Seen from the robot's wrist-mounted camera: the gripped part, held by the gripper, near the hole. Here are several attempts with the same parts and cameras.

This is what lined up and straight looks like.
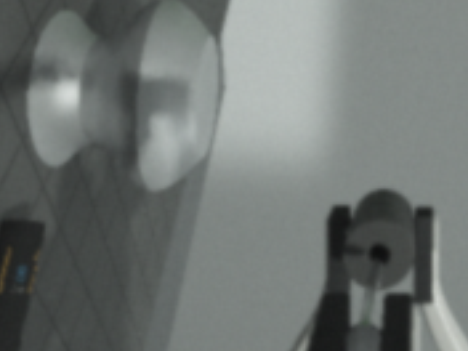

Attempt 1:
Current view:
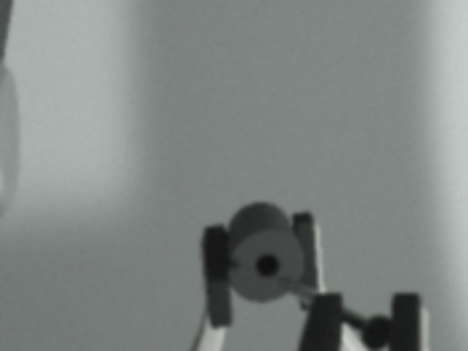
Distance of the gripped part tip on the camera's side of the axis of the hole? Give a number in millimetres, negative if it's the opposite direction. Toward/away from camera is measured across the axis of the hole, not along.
-0.5
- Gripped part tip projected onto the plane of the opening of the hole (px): [274, 266]

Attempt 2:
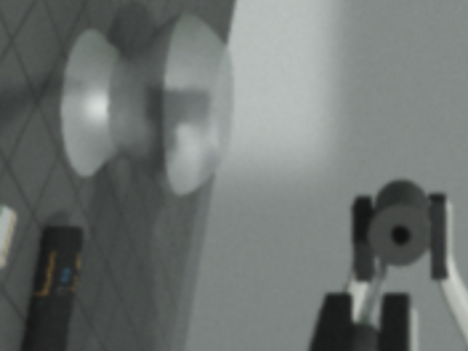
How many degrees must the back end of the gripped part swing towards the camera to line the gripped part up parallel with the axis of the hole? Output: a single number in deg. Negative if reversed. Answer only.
0
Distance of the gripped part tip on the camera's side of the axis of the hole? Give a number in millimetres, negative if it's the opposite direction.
1.2
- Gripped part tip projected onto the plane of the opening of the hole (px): [388, 230]

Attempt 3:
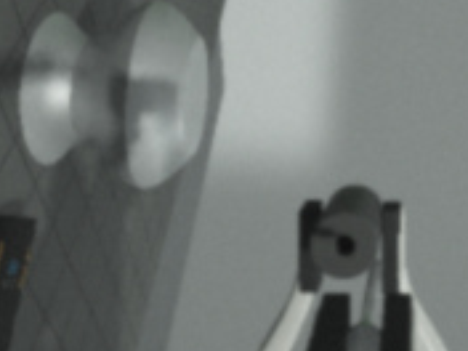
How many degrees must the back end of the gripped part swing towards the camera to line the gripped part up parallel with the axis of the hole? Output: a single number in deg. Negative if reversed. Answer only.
0
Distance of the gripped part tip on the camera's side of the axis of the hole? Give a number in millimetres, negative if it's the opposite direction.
2.8
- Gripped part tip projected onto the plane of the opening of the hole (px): [379, 243]

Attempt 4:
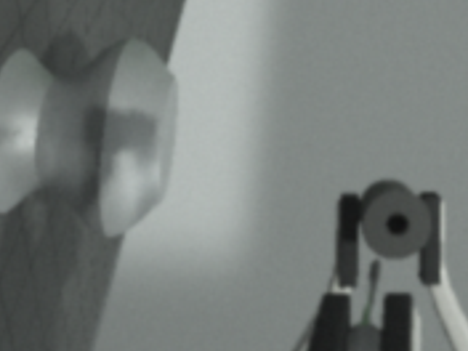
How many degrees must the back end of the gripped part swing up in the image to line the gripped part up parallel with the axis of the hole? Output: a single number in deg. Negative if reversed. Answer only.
8
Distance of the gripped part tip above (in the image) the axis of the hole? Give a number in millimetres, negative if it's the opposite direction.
-6.5
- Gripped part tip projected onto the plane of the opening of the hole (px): [375, 252]

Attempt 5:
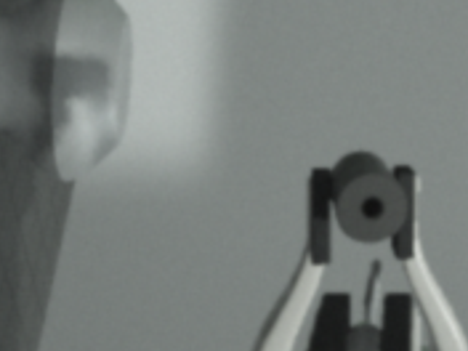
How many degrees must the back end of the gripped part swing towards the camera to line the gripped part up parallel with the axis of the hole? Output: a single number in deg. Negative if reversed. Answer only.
-4
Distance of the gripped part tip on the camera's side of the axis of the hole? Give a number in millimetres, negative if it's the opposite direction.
-9.6
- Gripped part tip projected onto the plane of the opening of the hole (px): [374, 250]
